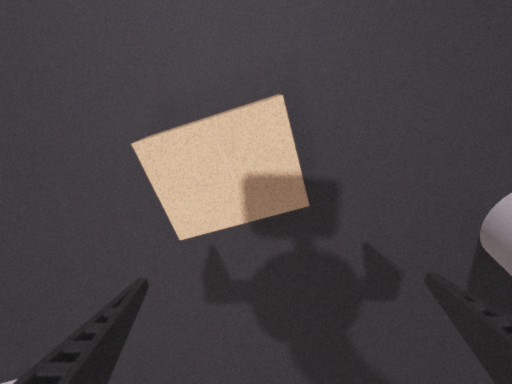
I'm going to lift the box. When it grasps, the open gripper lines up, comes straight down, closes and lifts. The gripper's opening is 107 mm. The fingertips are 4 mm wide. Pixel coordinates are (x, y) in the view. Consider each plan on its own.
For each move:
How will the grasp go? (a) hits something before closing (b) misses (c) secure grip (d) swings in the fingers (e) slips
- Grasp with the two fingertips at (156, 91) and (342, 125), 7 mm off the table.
e
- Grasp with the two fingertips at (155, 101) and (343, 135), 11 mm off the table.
e
